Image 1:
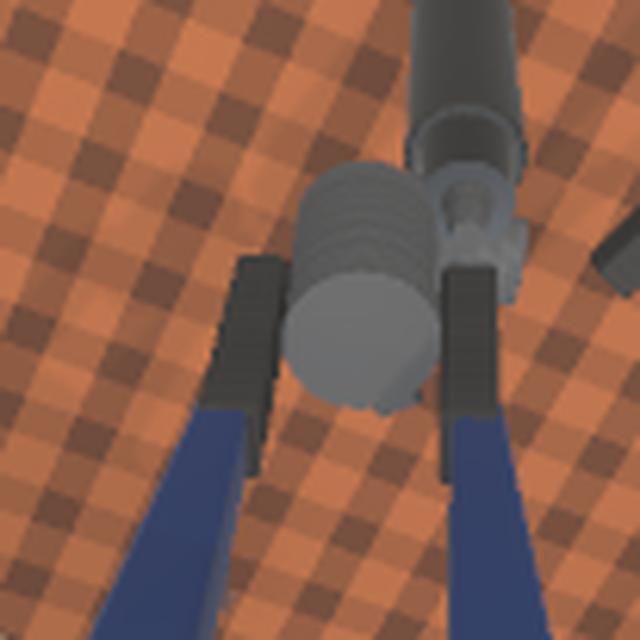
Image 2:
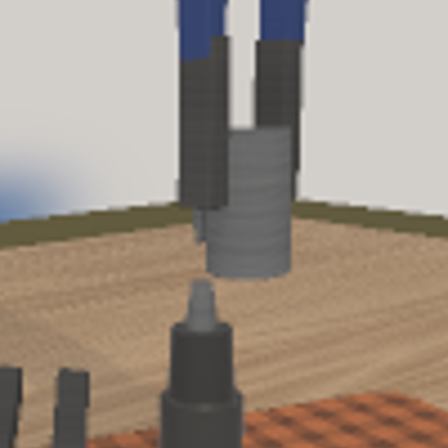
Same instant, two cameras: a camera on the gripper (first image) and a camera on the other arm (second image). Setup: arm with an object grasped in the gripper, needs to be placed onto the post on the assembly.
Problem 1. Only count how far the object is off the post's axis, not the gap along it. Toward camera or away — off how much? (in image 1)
2 mm toward the camera.
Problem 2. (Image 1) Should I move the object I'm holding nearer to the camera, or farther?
I should move it farther.
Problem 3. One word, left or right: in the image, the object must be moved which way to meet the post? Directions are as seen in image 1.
right
